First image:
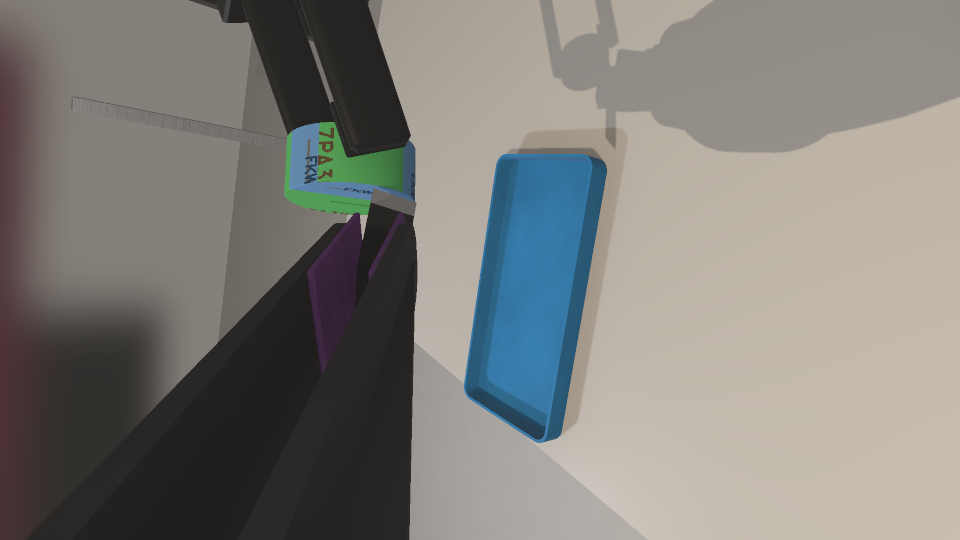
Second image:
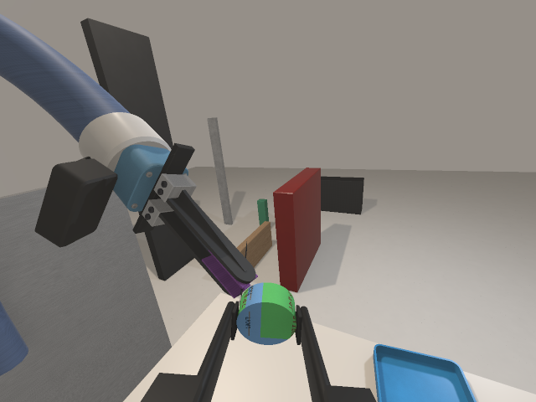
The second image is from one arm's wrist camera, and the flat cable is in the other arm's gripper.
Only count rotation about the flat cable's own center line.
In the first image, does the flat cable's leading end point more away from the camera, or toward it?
away
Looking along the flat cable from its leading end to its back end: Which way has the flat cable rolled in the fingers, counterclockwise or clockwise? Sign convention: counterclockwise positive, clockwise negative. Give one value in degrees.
29.8
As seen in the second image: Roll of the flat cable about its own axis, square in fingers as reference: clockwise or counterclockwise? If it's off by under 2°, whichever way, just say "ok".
counterclockwise
